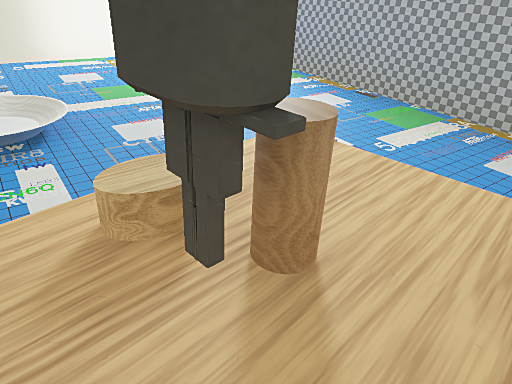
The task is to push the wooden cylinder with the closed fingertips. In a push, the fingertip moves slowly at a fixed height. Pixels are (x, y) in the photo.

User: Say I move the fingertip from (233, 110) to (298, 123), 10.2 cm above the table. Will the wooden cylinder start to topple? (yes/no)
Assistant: yes
